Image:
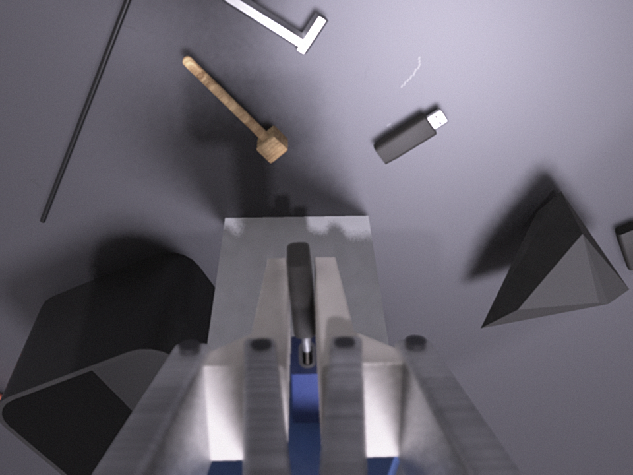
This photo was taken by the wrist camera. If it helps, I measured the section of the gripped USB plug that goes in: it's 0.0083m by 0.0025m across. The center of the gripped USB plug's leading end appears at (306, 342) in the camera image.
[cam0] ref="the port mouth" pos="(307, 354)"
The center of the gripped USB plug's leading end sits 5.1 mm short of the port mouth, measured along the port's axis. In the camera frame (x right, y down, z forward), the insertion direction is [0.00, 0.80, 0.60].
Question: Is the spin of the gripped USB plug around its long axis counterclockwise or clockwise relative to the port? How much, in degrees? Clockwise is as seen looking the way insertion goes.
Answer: 0.0°

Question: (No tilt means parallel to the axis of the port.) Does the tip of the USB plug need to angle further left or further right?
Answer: Further left

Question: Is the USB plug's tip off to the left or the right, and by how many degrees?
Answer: The right, 3.4°

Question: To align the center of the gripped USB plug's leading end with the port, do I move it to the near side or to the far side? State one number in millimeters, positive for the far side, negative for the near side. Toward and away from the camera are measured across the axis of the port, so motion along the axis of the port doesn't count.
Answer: 0.0
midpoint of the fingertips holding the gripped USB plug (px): (302, 294)
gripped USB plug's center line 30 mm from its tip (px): (299, 265)
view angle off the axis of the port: 43.5°
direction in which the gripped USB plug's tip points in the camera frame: [0.06, 0.80, 0.60]
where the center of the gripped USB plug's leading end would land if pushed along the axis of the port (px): (306, 354)
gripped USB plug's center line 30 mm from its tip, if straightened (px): (305, 264)
